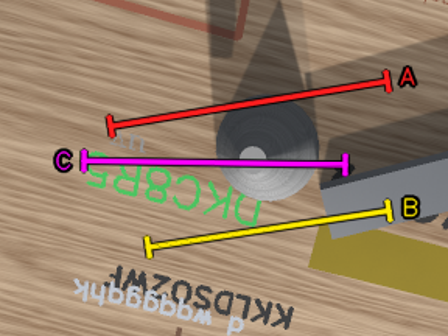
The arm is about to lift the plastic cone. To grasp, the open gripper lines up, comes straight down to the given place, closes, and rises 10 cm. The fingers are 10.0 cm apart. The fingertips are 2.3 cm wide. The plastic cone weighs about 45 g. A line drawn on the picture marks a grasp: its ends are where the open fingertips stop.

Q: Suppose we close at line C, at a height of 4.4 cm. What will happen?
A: It's held firmly, and lifts cleanly.
